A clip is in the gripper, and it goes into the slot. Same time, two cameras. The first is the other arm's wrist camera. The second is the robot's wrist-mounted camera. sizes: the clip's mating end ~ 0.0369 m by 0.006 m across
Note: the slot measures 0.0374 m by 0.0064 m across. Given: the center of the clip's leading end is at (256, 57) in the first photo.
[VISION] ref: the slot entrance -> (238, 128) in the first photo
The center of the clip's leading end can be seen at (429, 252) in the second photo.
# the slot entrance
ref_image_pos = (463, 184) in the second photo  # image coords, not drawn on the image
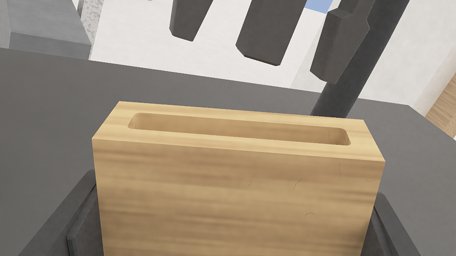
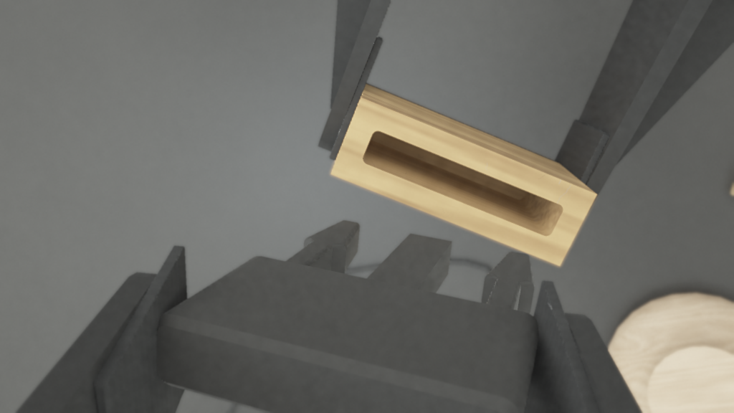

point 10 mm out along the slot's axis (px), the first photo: (243, 73)
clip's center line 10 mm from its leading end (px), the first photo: (276, 5)
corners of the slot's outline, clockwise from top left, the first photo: (135, 112), (344, 128), (352, 146), (125, 128)
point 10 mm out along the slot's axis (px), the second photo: (470, 198)
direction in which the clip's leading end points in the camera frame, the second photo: [0.32, -0.23, 0.92]
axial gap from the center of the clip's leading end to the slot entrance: 9.2 mm
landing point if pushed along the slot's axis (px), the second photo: (426, 236)
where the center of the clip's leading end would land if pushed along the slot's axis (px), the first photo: (252, 102)
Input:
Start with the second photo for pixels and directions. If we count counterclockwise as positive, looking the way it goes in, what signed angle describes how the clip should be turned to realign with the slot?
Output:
-17°
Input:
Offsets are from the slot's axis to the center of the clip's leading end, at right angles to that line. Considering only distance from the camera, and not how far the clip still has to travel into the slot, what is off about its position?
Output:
It is too far from the camera
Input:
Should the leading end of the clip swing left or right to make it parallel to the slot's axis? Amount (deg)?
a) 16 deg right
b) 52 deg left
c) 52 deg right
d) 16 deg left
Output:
d
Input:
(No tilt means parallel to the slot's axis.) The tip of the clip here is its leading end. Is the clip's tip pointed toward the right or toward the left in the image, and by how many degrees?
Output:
Toward the right, 16°
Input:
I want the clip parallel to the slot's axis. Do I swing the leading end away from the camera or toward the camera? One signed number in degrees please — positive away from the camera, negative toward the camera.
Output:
-7
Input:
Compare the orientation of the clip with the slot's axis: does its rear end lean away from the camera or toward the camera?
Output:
toward
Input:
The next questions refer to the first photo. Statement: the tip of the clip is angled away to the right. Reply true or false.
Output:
false
